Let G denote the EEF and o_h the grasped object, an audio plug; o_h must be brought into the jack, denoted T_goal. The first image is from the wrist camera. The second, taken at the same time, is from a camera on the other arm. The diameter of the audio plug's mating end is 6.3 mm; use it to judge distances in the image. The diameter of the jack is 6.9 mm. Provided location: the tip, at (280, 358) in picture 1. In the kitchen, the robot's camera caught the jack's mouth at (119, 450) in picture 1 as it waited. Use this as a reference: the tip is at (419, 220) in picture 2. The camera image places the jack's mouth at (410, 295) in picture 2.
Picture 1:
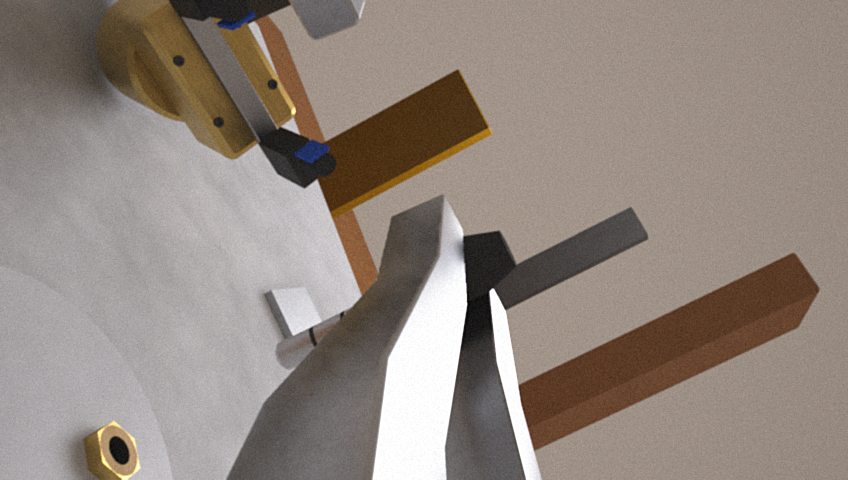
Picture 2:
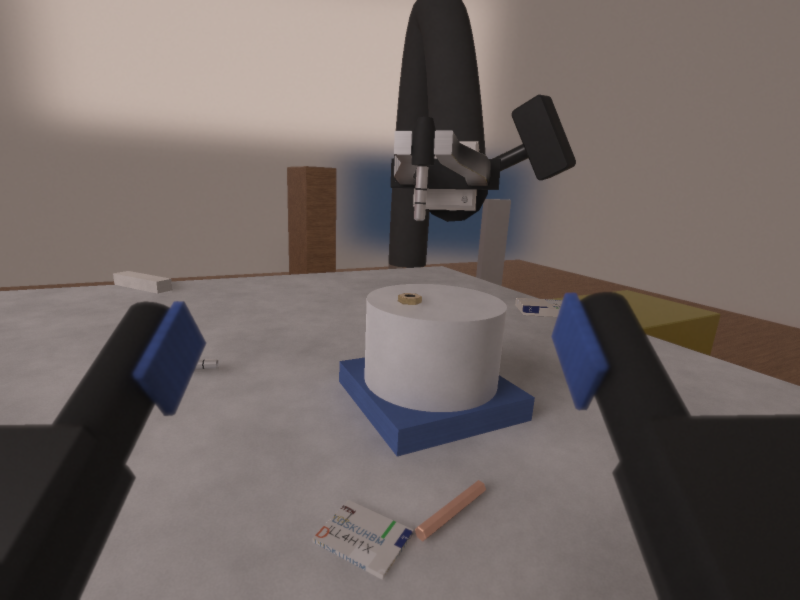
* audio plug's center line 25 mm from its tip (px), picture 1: (382, 308)
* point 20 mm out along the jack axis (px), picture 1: (194, 412)
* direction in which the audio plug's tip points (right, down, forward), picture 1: [-0.88, 0.44, 0.16]
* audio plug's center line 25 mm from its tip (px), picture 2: (422, 174)
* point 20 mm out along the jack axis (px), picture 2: (411, 262)
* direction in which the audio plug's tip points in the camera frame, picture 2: [-0.05, 0.97, 0.23]
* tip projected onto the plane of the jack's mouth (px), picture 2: (414, 295)
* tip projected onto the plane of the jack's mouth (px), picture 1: (110, 445)

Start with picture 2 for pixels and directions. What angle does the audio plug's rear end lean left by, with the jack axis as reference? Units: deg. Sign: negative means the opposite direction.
-0.2

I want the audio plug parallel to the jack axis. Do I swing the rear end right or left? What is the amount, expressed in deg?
0.2° left

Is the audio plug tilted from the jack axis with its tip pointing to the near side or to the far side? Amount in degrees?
2.3° to the near side

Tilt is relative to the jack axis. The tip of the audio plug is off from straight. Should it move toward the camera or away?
away

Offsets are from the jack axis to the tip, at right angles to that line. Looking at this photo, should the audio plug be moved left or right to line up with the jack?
It should be moved left.

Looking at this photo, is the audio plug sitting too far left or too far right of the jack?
It's sitting too far right.

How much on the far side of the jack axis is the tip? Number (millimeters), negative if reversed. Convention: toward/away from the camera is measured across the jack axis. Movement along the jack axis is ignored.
1
